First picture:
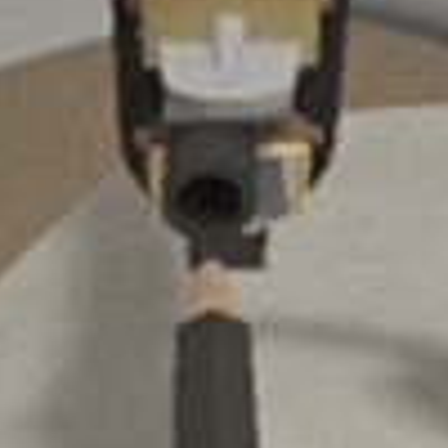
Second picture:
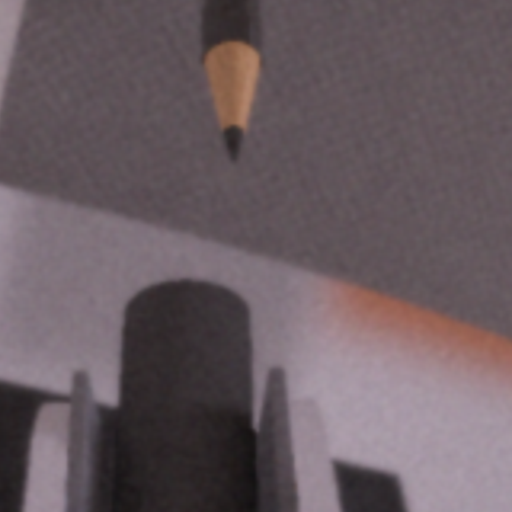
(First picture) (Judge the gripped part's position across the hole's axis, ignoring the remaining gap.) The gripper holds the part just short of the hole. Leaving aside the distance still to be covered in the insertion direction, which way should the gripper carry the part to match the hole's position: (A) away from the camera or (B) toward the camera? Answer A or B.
A
